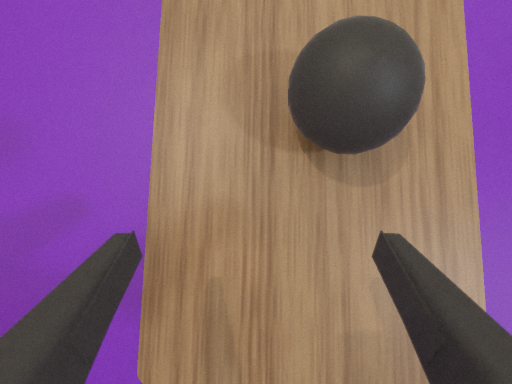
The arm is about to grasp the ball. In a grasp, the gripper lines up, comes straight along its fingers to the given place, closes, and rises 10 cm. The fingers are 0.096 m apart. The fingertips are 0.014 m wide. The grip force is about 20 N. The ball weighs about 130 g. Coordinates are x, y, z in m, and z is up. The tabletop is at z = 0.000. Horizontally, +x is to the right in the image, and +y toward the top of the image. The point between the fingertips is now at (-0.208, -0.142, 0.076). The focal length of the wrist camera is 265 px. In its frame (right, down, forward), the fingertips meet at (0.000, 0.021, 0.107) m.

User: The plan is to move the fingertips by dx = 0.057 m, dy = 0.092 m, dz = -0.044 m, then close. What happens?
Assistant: It's held firmly, and lifts cleanly.

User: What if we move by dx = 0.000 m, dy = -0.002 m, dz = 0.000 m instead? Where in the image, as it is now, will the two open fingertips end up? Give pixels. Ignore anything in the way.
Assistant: (138, 249) and (375, 249)

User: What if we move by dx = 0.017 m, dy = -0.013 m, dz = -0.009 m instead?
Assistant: (184, 273) and (406, 273)

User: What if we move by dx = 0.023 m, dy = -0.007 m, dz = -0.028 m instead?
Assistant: (207, 253) and (397, 253)
